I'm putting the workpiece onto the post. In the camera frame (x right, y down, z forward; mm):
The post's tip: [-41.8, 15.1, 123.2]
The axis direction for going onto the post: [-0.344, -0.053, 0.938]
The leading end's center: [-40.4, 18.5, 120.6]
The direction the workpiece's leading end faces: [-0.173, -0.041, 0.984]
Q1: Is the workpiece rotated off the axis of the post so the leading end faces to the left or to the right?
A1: right

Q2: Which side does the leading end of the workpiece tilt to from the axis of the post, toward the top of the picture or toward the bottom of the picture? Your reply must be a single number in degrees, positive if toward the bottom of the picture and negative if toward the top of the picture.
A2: 1

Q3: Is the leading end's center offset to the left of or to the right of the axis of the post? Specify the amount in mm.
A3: 0 mm

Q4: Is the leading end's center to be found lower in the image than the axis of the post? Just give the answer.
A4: yes
